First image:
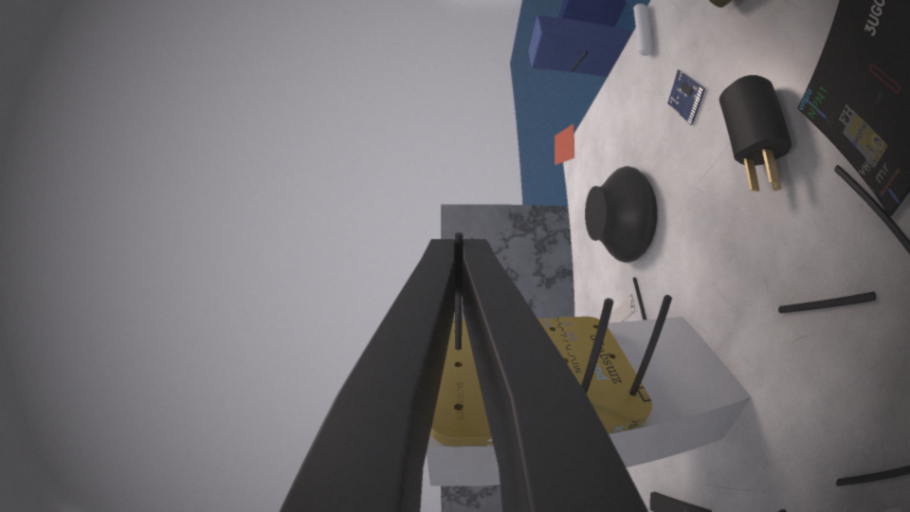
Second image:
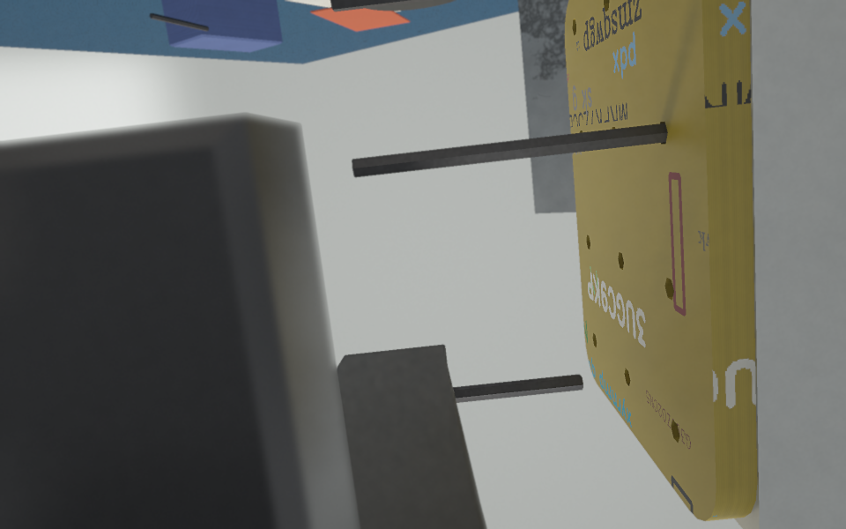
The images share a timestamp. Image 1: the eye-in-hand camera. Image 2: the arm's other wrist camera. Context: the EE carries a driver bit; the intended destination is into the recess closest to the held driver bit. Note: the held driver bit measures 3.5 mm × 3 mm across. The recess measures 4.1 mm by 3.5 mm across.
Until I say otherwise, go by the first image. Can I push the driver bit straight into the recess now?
Yes. It's lined up and straight, so slide it straight in.
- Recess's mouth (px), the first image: (458, 364)
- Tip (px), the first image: (458, 348)
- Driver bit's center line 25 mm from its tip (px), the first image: (458, 301)
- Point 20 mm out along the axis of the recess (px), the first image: (458, 330)
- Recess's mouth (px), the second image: (627, 377)
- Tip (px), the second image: (581, 381)
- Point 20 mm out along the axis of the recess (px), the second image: (535, 386)
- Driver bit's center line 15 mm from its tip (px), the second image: (513, 389)
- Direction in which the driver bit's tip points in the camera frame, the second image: [0.99, -0.11, -0.03]
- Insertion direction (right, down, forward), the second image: [0.99, -0.11, -0.02]
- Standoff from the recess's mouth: 9.9 mm
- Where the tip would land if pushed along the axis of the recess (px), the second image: (627, 377)
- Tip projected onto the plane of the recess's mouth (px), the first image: (458, 364)

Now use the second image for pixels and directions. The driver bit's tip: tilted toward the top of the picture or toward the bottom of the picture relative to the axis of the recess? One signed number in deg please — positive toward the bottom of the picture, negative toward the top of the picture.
0
